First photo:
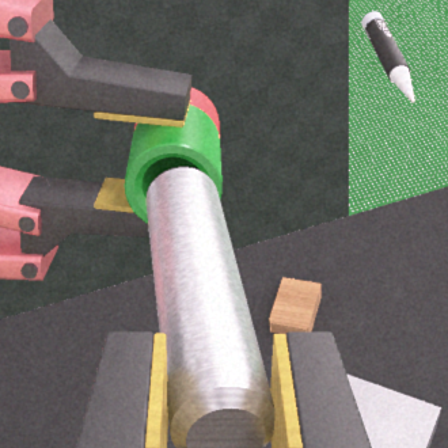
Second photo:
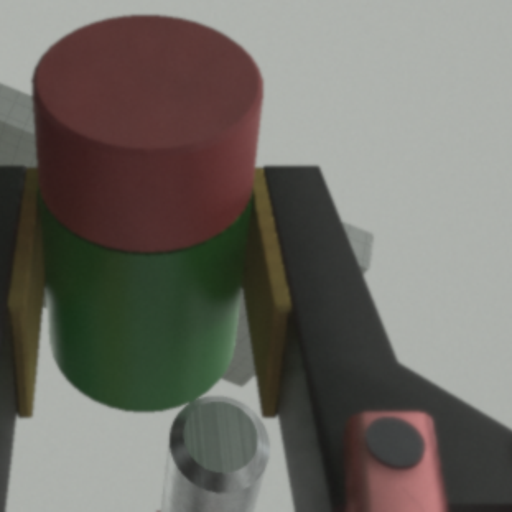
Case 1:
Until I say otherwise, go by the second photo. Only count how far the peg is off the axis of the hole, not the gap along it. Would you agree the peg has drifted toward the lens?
No

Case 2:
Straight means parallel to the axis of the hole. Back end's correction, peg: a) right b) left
a

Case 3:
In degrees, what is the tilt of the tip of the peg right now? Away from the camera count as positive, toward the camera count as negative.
-6°

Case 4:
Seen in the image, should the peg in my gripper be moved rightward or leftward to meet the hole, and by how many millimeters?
Leftward, 11.6 mm

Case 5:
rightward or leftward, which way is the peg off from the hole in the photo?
rightward

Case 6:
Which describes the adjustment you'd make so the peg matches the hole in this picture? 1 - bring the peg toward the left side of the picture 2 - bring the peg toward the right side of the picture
1
